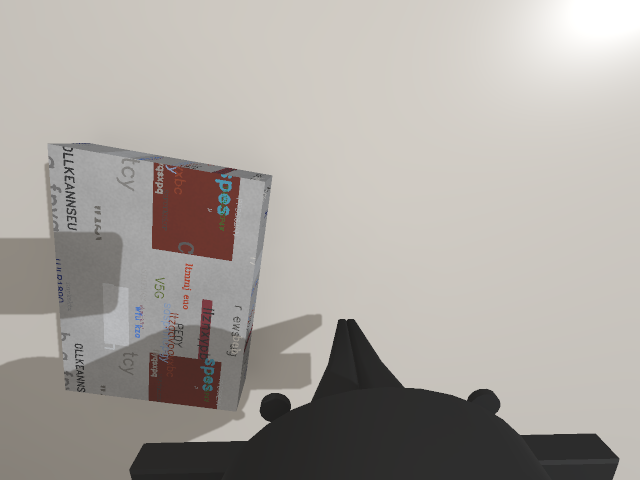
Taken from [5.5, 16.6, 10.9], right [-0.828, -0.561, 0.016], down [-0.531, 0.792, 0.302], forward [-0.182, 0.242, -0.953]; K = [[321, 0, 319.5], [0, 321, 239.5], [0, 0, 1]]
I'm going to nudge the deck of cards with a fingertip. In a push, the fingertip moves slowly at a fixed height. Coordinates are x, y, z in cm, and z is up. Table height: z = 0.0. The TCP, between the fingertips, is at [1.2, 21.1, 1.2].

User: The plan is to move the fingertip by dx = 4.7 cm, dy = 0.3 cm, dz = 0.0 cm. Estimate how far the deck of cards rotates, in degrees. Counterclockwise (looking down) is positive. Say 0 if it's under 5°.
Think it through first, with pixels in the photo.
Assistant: The push goes from [346, 324] to [221, 260].
In the photo, it goes mostly left.
The center of mass is at [166, 285]. Projected to the push's height, it's at [162, 289].
The push's line passes above the center of mass.
Pushing left, above the center of mass, turns it counterclockwise.
Answer: 14
